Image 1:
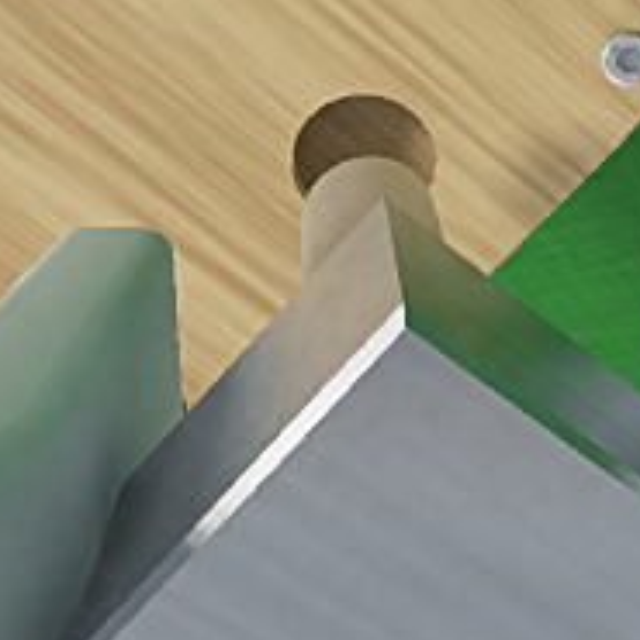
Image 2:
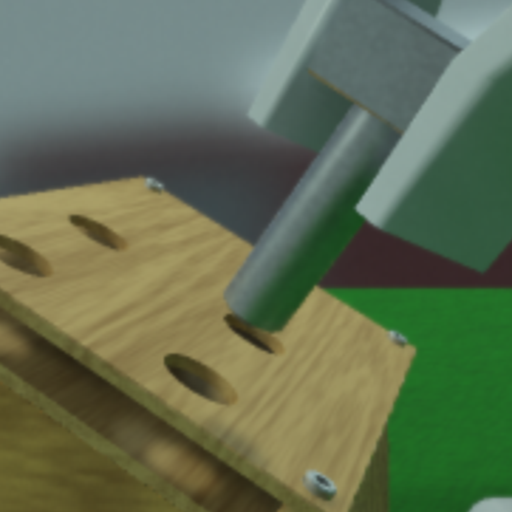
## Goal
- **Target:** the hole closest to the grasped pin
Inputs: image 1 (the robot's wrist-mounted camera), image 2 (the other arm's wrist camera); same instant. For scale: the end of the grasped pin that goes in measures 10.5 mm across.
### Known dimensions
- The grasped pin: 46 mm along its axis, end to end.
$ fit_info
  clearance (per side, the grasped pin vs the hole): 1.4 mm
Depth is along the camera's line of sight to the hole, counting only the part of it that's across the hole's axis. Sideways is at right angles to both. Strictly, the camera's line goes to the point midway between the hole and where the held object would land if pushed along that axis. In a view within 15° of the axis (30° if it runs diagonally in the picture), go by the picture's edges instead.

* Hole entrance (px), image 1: (364, 164)
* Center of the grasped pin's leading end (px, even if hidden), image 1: (369, 213)
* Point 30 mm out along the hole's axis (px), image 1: (337, 317)
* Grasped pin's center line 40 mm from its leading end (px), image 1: (416, 554)
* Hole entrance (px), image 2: (201, 378)
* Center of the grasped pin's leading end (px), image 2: (249, 315)
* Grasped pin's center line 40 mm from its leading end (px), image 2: (421, 78)
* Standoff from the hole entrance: 13 mm
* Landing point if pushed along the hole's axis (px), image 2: (205, 383)
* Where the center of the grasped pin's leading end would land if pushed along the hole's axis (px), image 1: (376, 160)
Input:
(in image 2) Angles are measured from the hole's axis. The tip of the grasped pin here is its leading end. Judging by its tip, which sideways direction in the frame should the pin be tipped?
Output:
Right
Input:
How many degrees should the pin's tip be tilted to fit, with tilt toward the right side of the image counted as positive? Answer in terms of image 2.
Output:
2.9°
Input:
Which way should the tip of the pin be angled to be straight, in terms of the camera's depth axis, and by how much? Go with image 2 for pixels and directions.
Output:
Toward the camera, 5.7°
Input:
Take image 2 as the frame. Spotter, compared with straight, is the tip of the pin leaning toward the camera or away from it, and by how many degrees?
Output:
Away from the camera, 5.7°
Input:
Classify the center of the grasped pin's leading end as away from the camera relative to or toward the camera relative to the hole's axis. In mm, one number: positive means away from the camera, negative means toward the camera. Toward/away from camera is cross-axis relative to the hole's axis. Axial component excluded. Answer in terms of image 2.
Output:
-1
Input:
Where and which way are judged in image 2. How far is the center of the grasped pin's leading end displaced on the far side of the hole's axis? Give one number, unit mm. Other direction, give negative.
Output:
-1
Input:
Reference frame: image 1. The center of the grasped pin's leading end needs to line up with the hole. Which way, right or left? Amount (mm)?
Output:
Left, 1 mm
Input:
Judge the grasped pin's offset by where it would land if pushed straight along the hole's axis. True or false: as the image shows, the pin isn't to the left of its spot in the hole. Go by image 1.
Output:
True
